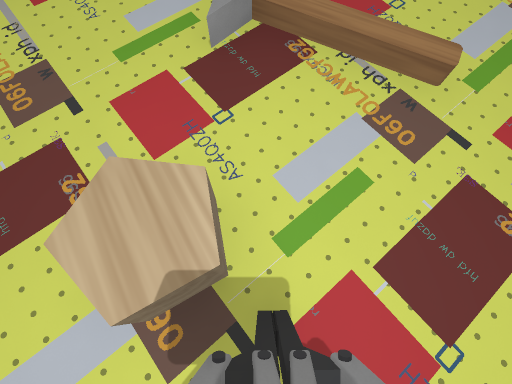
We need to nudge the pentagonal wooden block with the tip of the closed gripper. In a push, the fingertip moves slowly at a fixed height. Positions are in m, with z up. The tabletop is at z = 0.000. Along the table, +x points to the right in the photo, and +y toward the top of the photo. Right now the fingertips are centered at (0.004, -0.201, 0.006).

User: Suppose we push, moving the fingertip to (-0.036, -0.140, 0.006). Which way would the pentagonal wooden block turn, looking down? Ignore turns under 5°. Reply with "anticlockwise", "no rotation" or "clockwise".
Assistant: anticlockwise

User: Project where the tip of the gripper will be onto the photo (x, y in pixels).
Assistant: (199, 201)

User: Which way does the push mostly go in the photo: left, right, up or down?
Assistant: up

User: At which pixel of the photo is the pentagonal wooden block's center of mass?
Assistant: (154, 237)

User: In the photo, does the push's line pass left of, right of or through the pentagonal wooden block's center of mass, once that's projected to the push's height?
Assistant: Right of it

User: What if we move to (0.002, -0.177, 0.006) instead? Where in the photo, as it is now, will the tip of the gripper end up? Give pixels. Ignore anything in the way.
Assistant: (267, 270)
